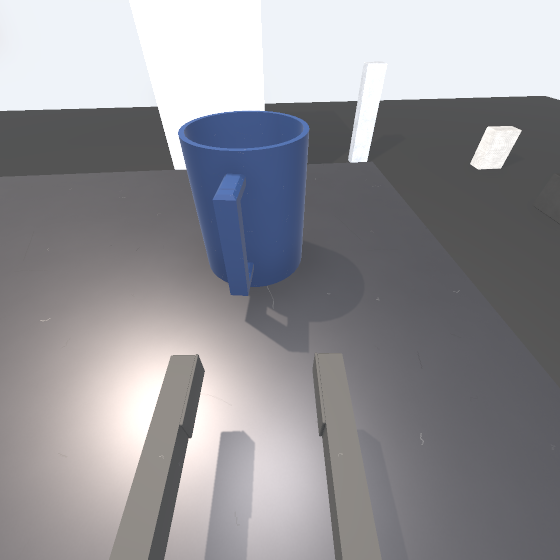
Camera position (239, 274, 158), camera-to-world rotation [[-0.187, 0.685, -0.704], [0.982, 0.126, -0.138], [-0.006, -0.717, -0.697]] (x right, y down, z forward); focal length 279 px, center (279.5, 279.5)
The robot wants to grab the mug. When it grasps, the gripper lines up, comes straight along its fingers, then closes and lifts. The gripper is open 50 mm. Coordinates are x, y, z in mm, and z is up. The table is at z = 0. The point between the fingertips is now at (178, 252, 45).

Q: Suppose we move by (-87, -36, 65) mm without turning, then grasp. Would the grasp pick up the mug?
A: No.
